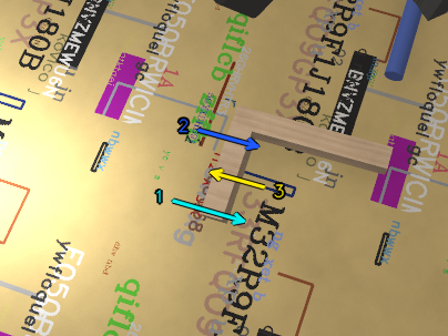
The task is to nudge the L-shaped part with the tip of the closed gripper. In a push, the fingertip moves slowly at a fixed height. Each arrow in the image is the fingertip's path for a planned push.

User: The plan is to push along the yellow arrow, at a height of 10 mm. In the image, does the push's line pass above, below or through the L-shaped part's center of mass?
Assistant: Below it

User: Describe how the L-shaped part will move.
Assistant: It slides, and turns clockwise by about 15° (seen from above).
